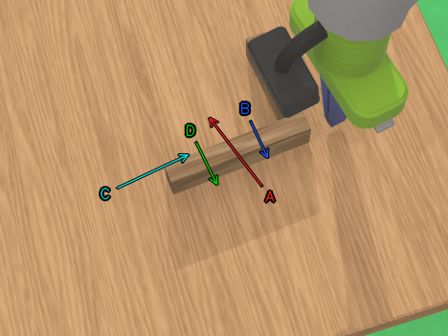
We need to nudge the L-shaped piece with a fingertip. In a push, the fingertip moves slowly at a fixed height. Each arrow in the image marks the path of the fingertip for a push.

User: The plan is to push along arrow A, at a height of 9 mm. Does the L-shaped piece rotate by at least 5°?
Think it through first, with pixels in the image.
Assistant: The push goes from (261, 185) to (209, 118).
In the image, it goes mostly up.
The center of mass is at (252, 123).
The push's line passes left of the center of mass.
Pushing up, left of the center of mass, turns it clockwise.
Answer: Yes.
